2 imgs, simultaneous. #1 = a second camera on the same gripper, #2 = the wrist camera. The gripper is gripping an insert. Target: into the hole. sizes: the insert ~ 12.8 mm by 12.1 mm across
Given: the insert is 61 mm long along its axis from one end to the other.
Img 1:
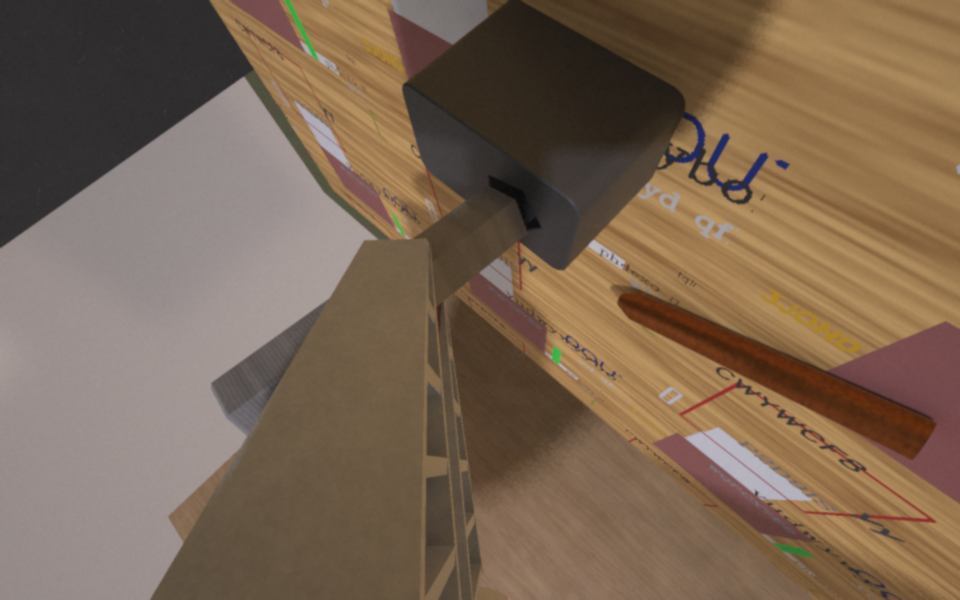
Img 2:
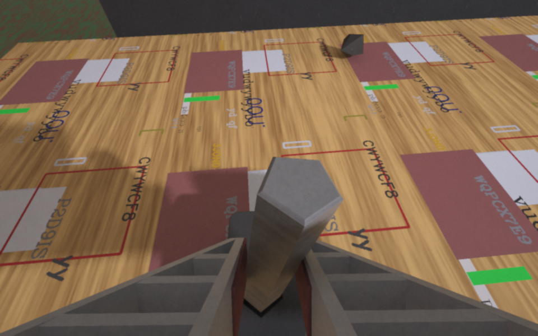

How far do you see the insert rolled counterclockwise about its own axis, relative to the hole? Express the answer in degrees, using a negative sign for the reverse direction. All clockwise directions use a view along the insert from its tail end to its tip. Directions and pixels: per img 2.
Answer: -1

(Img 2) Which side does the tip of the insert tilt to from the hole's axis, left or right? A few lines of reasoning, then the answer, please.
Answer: Tip at (260, 289)
50 mm back along its center line: (287, 218)
If it were straight, that would be at (249, 231)
The difference has a component of 37.4 px right
At about 5.61 px/mm, that's 37.4 / 5.61 = 6.7 mm
Its tail end leans asin(6.7 / 50) = 8° that way, so its tip points left
Answer: Left

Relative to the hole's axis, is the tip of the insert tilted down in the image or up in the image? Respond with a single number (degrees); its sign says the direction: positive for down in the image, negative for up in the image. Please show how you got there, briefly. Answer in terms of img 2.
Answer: Tip at (260, 289)
50 mm back along its center line: (287, 218)
If it were straight, that would be at (249, 231)
The difference has a component of 14.0 px up in the image
At about 5.27 px/mm, that's 14.0 / 5.27 = 2.7 mm
Its tail end leans asin(2.7 / 50) = 3° that way, so its tip points down in the image
Answer: 3
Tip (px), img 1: (506, 212)
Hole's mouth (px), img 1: (512, 206)
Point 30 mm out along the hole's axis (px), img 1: (407, 305)
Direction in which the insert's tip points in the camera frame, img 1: [0.72, -0.60, 0.34]
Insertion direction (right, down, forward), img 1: [0.69, -0.69, 0.23]
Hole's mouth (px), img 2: (260, 290)
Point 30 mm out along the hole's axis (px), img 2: (256, 266)
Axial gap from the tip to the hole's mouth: 2.0 mm
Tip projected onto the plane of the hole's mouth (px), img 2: (261, 291)
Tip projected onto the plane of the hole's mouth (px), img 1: (512, 206)
